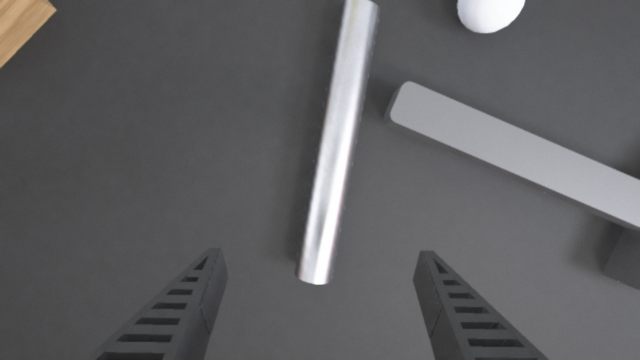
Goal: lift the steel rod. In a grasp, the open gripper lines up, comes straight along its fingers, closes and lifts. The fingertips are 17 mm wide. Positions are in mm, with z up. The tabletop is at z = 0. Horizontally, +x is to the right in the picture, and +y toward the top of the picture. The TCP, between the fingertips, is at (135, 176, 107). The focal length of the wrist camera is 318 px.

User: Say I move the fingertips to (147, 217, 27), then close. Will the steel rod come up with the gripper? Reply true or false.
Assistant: false

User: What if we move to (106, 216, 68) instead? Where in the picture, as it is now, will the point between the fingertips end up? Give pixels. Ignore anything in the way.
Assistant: (265, 163)

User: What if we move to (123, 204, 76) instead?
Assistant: (297, 187)

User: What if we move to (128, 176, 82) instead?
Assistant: (307, 246)

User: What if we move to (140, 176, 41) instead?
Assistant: (329, 227)

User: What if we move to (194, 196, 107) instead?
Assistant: (471, 216)

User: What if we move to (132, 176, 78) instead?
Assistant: (315, 244)

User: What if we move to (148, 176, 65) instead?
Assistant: (345, 237)

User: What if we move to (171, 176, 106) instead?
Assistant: (410, 264)
